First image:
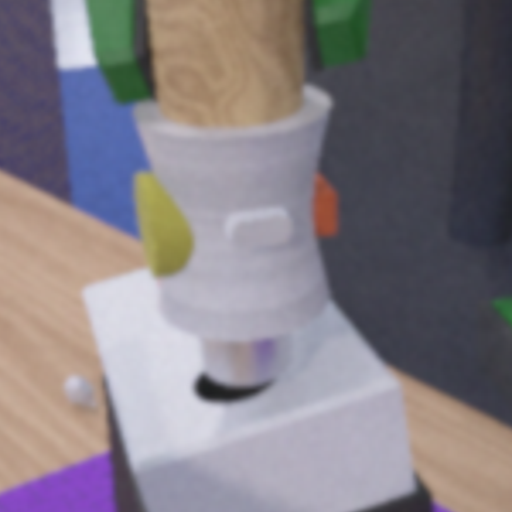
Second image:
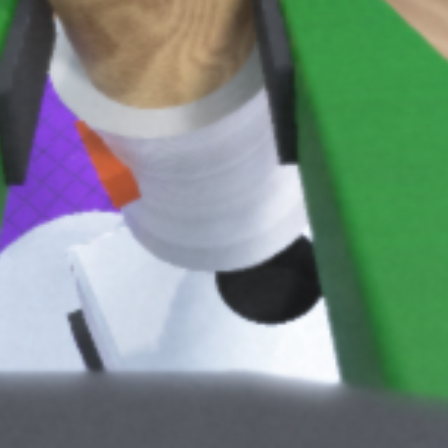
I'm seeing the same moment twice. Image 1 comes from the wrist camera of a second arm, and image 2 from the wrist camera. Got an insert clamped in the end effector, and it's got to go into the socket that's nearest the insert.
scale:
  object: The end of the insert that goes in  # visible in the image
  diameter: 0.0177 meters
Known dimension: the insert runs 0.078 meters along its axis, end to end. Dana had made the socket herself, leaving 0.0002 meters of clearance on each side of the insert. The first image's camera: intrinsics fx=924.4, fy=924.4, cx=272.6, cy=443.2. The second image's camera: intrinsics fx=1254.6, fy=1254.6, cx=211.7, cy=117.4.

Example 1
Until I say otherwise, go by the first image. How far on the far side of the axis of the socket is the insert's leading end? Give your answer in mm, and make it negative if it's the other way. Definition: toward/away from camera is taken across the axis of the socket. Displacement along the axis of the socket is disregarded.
-7
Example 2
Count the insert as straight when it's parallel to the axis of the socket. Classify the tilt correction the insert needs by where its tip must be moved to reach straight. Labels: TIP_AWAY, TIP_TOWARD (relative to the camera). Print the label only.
TIP_TOWARD
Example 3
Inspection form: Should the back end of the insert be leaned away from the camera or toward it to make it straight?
The back end should be leaned 2° away from the camera.
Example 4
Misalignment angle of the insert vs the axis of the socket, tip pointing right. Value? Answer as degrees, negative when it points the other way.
-9
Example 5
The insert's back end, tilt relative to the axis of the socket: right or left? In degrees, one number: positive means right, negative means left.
+9
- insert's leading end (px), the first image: [246, 362]
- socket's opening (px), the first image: [234, 379]
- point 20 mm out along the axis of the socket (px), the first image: [212, 291]
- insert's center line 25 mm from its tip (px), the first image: [239, 241]
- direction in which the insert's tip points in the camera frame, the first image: [0.03, 0.80, 0.59]
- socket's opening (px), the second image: [271, 273]
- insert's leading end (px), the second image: [239, 222]
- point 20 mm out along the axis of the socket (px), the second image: [270, 208]
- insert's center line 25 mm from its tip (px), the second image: [206, 135]
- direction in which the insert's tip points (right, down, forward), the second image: [0.20, 0.56, 0.80]
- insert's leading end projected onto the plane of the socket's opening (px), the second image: [240, 244]
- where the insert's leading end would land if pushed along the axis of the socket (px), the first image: [253, 391]
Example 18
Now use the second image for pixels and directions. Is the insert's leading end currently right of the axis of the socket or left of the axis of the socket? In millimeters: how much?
5 mm left
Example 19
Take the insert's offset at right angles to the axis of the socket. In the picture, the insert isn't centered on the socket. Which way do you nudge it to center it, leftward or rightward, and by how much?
Rightward, 5 mm
